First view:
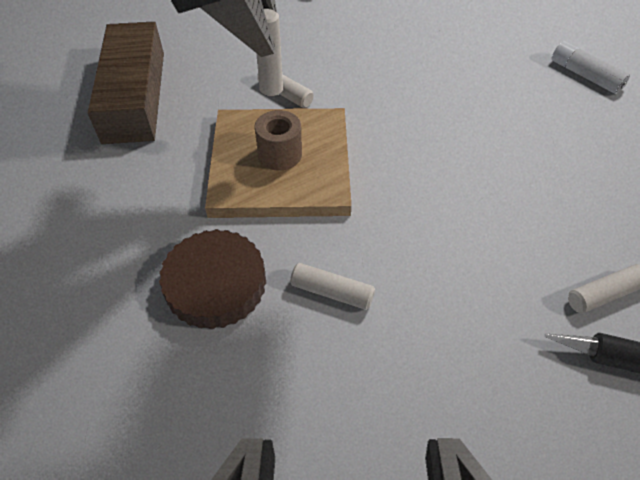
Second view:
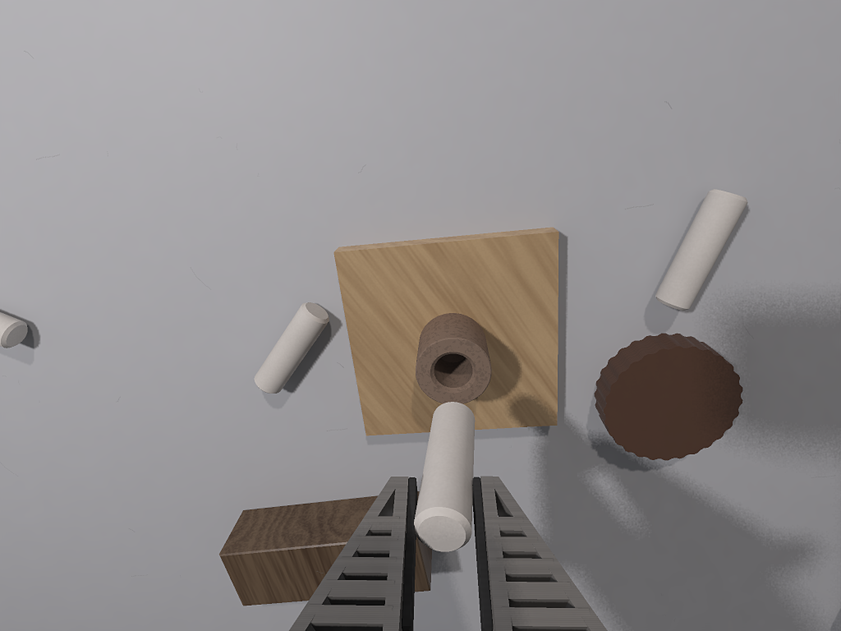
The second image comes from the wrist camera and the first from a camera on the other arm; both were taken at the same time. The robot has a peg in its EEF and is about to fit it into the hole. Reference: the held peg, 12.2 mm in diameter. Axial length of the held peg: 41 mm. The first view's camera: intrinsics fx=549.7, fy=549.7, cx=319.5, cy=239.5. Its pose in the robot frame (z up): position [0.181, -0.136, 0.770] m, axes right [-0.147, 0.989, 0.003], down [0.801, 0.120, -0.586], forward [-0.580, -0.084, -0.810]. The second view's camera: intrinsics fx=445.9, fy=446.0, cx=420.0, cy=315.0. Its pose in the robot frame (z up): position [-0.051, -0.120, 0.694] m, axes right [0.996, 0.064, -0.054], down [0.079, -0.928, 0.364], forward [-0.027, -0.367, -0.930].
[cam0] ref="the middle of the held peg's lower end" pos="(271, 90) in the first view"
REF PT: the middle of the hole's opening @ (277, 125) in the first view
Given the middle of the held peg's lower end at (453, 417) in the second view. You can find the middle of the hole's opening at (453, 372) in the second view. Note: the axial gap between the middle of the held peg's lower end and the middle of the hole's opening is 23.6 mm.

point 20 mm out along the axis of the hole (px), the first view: (275, 96)
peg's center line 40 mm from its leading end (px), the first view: (265, 16)
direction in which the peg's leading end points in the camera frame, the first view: [0.00, 0.65, 0.76]
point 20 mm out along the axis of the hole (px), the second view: (454, 405)
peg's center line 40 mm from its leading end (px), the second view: (442, 529)
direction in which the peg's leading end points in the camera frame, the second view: [0.13, -0.37, 0.92]
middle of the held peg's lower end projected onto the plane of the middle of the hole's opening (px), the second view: (452, 377)
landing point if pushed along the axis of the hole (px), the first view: (274, 124)
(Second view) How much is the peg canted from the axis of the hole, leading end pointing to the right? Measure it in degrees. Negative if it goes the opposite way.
4
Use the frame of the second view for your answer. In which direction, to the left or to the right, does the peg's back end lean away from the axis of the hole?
left
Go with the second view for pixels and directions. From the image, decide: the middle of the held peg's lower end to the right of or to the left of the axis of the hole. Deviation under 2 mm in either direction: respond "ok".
ok
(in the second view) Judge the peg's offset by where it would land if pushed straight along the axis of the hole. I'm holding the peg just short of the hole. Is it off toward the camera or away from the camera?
It's off away from the camera.
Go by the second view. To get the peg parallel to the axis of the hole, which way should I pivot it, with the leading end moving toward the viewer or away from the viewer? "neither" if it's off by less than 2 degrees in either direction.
neither
